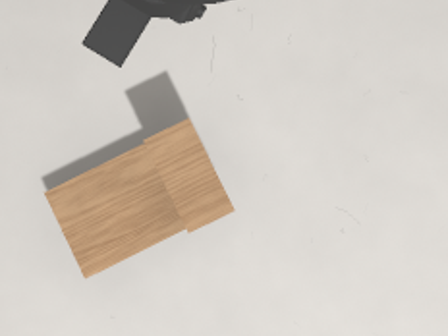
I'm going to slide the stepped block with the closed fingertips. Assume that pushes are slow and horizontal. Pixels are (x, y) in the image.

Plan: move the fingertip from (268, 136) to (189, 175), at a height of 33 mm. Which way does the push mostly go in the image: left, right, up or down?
left

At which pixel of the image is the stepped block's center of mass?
(159, 189)

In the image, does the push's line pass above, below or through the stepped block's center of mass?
Through it

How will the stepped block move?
It slides along with almost no turn.
